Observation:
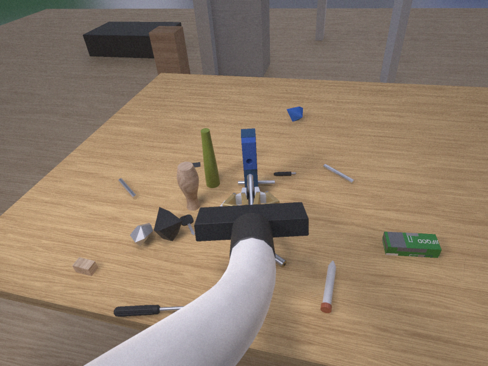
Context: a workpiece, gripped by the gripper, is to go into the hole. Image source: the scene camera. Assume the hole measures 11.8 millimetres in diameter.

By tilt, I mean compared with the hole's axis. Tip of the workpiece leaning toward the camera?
Yes
